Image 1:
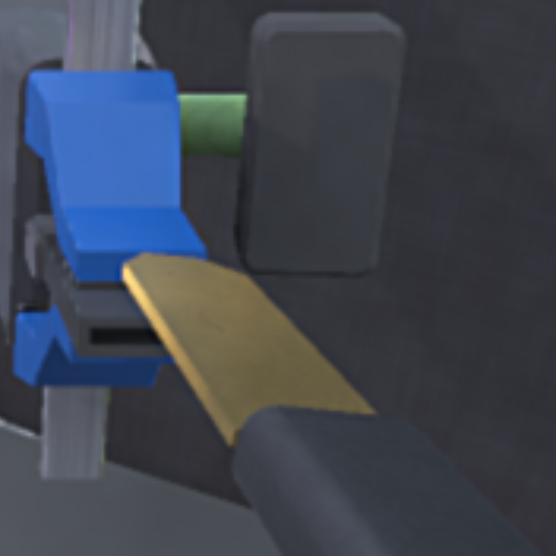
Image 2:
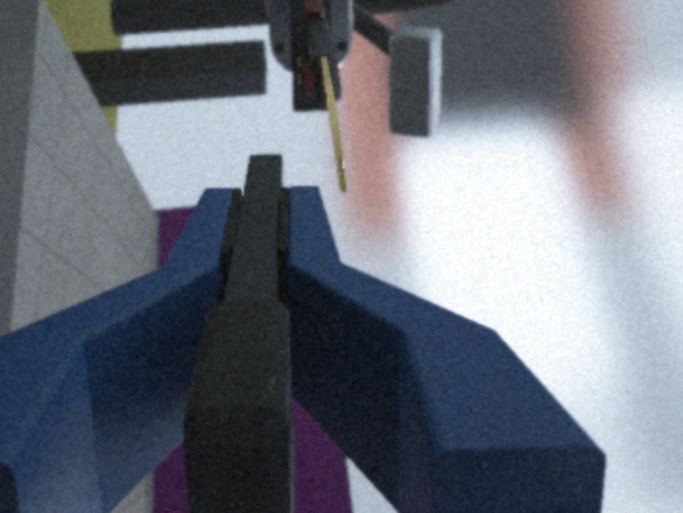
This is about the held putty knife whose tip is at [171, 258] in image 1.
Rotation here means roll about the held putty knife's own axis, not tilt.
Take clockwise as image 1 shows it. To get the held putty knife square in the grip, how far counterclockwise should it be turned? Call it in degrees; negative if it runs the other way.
6

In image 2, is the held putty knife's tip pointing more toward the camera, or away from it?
toward

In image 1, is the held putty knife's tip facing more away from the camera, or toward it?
away
